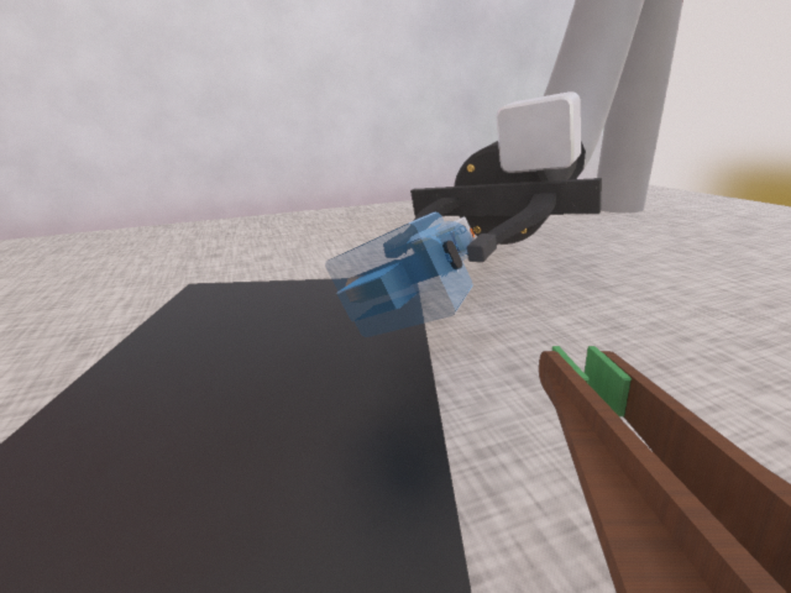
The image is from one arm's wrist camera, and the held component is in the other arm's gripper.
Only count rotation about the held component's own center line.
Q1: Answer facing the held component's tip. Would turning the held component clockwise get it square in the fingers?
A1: Yes
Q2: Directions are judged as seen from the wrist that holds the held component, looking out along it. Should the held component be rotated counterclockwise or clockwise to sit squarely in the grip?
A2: Counterclockwise
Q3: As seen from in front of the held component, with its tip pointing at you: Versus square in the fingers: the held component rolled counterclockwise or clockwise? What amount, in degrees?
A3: Counterclockwise, 20°
